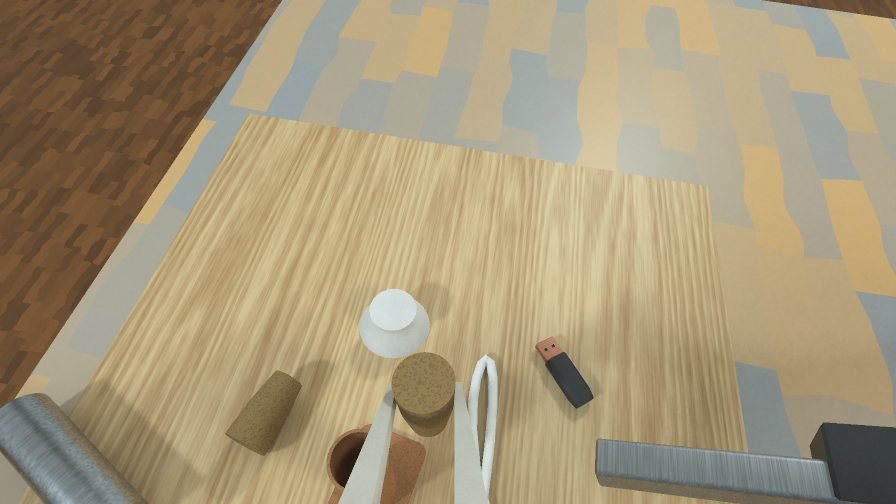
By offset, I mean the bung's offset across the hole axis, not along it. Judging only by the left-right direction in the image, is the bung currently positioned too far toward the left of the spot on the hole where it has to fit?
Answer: No
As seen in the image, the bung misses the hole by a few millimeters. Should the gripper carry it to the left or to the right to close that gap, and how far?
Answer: To the left, 27.8 mm
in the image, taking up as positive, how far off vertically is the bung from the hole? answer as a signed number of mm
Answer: +17.4 mm
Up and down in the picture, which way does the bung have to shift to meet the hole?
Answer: Down
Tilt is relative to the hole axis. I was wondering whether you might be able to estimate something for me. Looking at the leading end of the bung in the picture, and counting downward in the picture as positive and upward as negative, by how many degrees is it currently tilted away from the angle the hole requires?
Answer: +2°
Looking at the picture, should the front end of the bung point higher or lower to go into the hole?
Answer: higher
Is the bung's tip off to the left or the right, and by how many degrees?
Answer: The right, 3°
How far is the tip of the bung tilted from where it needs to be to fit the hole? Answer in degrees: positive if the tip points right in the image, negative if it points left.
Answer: +3°
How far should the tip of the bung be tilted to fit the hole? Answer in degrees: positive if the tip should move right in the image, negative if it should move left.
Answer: -3°
